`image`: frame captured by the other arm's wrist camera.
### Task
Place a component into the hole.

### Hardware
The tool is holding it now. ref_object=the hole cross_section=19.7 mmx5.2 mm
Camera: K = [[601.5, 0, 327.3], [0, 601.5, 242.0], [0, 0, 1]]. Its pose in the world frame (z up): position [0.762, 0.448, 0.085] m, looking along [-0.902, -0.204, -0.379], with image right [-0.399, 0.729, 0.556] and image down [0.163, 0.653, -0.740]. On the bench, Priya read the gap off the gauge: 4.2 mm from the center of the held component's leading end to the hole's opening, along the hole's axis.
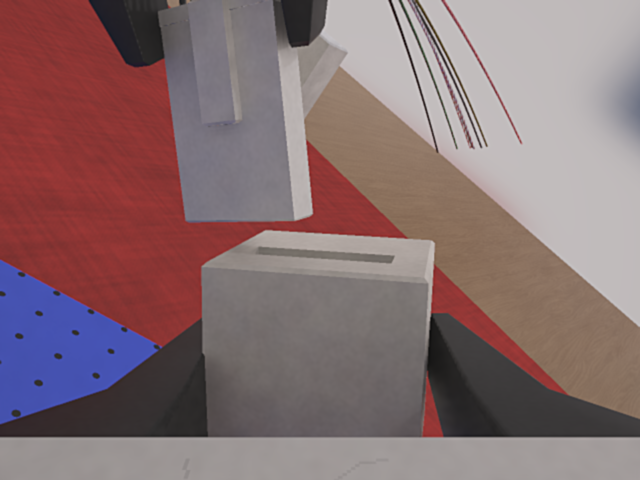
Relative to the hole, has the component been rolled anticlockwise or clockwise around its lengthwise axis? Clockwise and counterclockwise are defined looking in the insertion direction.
Clockwise
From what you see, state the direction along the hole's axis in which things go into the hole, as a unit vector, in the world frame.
[0.00, 0.58, -0.81]
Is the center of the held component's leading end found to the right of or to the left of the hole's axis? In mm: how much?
10 mm left
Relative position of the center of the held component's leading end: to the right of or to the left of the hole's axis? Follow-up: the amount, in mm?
10 mm left
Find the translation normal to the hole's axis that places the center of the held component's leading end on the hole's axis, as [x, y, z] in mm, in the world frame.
[-1.6, 8.8, 6.3]
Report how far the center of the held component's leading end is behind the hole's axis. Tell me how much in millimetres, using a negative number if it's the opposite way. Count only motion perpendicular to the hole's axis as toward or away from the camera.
4
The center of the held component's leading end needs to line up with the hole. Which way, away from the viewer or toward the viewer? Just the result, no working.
Toward
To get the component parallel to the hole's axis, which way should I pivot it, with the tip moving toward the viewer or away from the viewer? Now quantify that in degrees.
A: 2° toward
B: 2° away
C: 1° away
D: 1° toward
B
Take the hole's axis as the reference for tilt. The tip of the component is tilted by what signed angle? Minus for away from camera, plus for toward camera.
+2°
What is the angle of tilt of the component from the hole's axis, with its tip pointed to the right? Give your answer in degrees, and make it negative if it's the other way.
7
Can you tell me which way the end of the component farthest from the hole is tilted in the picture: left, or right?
Left
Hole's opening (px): (321, 254)
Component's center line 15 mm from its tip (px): (234, 110)
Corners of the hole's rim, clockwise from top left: (246, 253), (258, 246), (395, 255), (391, 263)
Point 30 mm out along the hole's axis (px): (327, 25)
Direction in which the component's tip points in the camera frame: [0.09, 0.98, 0.16]
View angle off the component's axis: 83°
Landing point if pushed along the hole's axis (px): (247, 248)
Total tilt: 7°
